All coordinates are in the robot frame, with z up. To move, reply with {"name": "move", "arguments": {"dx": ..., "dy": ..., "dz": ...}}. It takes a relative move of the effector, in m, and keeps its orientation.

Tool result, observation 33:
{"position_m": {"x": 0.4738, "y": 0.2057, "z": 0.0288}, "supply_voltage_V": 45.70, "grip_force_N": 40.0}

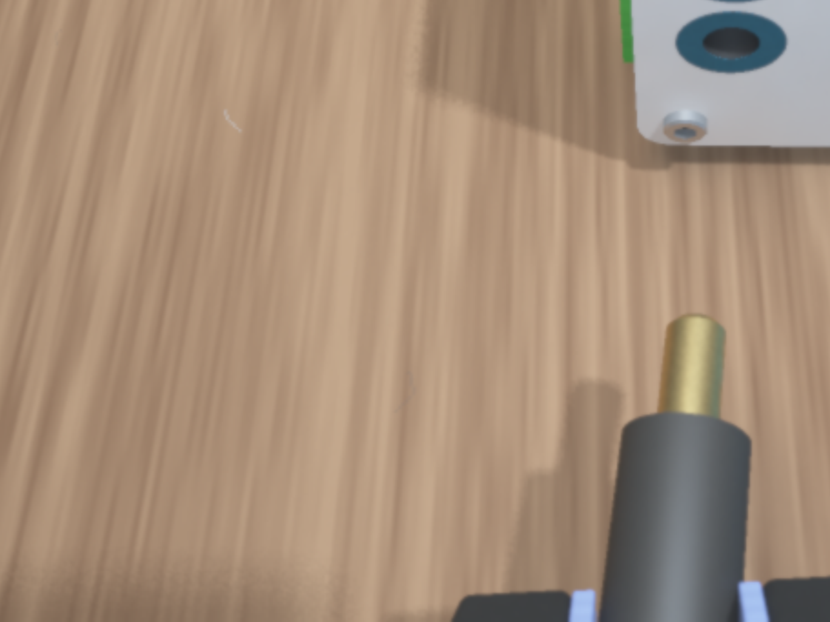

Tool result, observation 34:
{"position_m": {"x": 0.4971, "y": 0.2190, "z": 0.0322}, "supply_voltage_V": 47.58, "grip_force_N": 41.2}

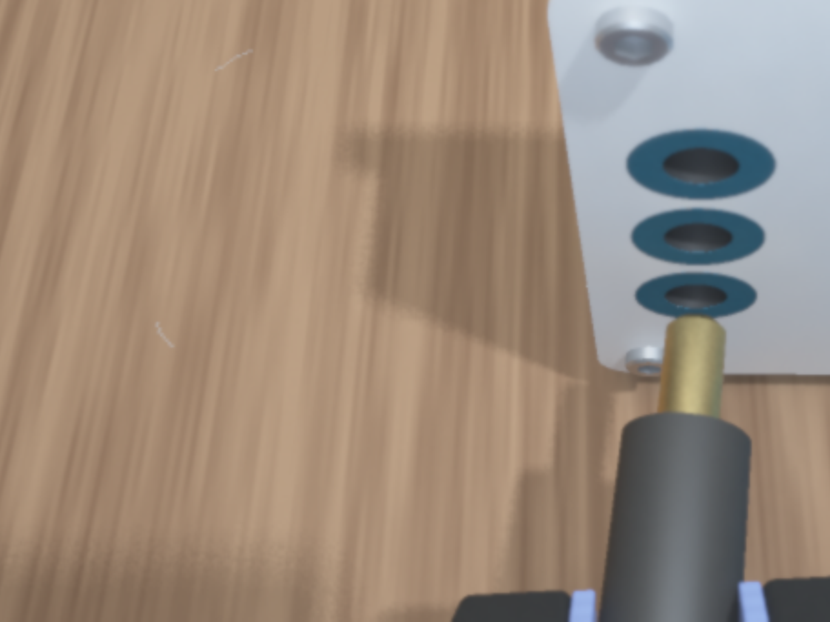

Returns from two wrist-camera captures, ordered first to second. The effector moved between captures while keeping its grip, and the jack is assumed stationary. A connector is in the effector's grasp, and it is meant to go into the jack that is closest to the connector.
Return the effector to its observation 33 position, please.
{"name": "move", "arguments": {"dx": -0.0233, "dy": -0.0133, "dz": -0.0034}}
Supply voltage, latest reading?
47.58 V
